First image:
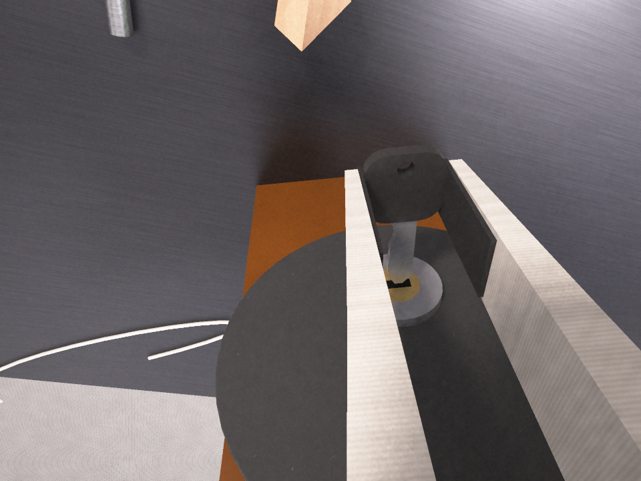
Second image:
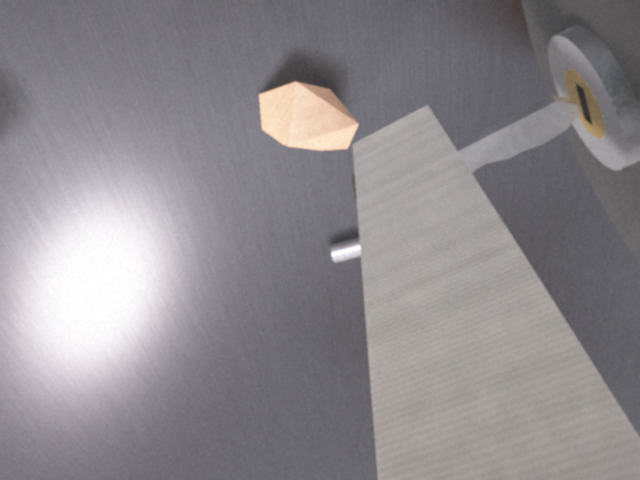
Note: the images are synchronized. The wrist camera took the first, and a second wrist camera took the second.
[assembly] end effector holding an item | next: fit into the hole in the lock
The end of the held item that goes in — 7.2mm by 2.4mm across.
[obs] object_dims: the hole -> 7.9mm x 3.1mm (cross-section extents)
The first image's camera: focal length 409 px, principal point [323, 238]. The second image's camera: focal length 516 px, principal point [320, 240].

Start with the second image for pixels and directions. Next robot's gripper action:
It's lined up and straight, so slide it straight in.
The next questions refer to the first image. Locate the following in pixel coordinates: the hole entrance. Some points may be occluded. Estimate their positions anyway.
[396, 283]
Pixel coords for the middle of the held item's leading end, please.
[397, 280]
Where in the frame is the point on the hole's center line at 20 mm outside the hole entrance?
[399, 229]
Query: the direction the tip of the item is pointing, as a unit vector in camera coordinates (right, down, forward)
[0.07, 0.75, 0.65]
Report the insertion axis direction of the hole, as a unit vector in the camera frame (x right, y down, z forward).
[0.08, 0.76, 0.65]
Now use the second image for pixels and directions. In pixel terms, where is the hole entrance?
[584, 104]
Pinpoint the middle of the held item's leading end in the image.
[575, 106]
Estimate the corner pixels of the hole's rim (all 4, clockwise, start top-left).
[575, 81], [583, 88], [593, 126], [584, 118]
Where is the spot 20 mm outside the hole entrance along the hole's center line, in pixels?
[474, 158]
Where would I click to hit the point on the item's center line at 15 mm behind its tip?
[493, 148]
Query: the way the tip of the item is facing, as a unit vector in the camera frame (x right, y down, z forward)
[0.87, -0.43, -0.25]
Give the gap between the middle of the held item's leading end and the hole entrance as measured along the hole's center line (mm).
1 mm
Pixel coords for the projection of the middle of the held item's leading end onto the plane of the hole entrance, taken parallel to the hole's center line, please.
[583, 102]
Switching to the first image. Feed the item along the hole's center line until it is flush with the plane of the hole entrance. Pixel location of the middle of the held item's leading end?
[397, 283]
